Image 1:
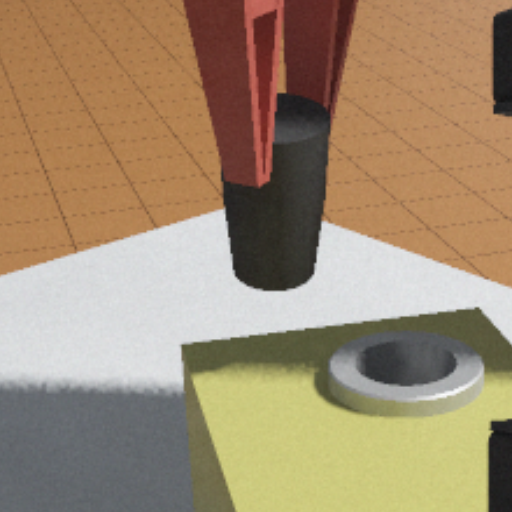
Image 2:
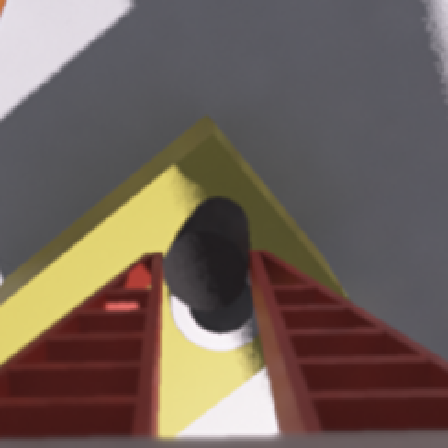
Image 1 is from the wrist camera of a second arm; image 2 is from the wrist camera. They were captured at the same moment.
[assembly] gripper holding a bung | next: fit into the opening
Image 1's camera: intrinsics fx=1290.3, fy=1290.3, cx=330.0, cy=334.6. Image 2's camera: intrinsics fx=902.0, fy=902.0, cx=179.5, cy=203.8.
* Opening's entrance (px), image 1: (405, 362)
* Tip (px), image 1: (274, 268)
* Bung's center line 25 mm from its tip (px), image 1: (274, 131)
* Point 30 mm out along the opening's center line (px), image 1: (405, 186)
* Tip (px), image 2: (219, 224)
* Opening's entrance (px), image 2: (221, 302)
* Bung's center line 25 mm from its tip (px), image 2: (206, 266)
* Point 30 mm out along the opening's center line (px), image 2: (227, 345)
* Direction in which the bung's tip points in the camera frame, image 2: [0.15, -0.32, 0.94]
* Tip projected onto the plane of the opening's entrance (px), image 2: (216, 212)
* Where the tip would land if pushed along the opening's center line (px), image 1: (277, 342)
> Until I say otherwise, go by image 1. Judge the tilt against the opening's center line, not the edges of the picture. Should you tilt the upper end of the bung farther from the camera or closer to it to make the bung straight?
farther
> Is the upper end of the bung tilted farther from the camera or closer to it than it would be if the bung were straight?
closer
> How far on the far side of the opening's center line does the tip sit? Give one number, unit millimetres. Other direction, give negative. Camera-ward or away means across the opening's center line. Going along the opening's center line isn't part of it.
9
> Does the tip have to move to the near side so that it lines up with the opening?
Yes
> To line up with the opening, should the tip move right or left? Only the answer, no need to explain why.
Right
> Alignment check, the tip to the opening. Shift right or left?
Right
